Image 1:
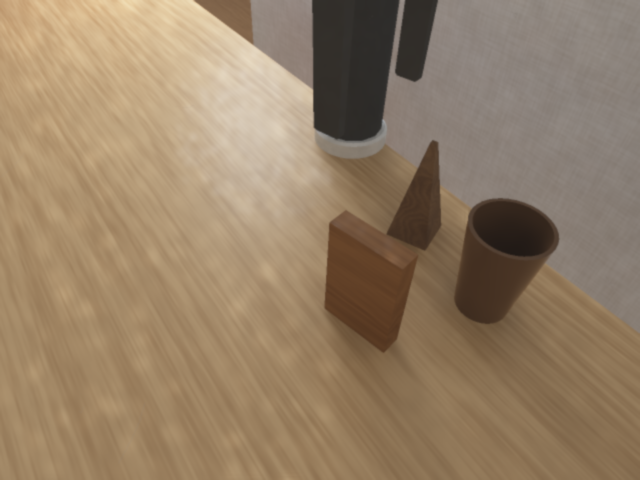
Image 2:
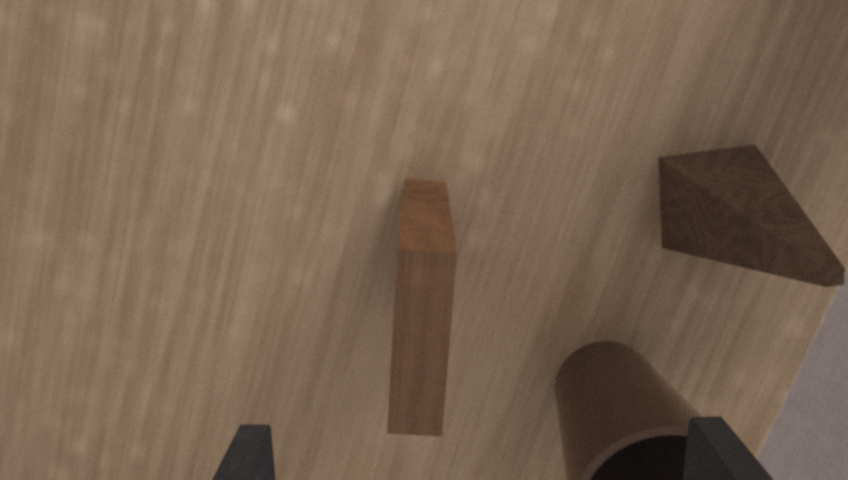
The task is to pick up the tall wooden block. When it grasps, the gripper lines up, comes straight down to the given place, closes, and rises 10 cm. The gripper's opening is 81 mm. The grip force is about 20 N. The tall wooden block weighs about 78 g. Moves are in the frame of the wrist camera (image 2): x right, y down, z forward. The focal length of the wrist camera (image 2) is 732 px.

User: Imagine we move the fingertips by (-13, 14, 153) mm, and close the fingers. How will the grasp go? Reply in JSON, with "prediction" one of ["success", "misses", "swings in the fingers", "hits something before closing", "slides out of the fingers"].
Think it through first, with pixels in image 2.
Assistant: Open fingertips: (318, 379) and (518, 376)
Their height above the table: 57 mm
Way in: clear.
The fingers overlap it by 48 mm from their tips.
Width at the pads: 18 mm
Once gripped, the pads press on it head-on.
Weight: about 78 g
Center of mass: (420, 289), 32 mm horizontally from the middle of where it's gripped
The pads can hold that.
Answer: {"prediction": "success"}

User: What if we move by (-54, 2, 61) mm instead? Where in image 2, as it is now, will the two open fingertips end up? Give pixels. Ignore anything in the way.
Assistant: (125, 399) and (414, 394)

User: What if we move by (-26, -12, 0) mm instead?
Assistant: (141, 396) and (553, 389)

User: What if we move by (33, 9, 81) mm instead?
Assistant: (436, 410) and (700, 405)

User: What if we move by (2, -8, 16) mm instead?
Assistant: (298, 401) and (669, 395)
